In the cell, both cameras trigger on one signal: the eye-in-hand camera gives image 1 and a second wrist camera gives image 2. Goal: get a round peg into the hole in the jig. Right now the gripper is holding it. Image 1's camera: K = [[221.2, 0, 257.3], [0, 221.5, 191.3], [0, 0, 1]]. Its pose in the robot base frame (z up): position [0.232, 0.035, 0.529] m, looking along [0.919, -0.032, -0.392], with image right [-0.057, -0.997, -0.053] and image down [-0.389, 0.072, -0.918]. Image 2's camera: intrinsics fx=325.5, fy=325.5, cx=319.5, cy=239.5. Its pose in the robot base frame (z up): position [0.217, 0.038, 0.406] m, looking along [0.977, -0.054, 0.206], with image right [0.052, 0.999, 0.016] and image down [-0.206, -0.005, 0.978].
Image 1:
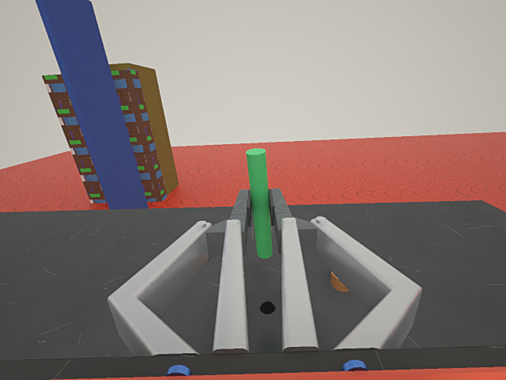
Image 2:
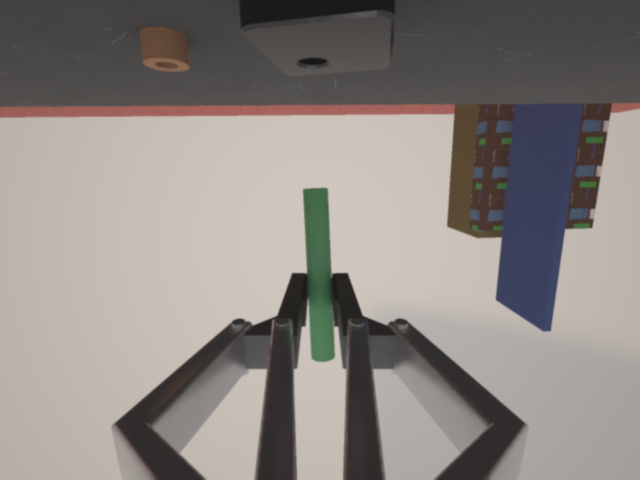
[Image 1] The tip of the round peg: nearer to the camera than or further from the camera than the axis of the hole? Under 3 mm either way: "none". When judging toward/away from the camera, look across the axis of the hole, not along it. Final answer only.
Further
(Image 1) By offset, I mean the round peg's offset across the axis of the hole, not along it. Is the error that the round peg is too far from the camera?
Yes
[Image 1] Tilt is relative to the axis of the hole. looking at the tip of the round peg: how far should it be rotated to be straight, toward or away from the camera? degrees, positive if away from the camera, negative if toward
-6°
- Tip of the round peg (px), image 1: (264, 252)
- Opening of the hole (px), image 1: (267, 306)
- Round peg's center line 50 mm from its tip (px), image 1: (260, 199)
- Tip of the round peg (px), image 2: (315, 188)
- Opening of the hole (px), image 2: (313, 63)
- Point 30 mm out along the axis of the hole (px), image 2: (314, 135)
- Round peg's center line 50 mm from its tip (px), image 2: (320, 290)
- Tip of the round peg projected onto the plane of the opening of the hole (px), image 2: (313, 67)
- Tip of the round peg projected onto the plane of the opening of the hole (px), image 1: (267, 301)
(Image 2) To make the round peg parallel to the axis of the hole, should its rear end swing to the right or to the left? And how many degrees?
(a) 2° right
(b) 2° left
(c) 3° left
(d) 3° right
b
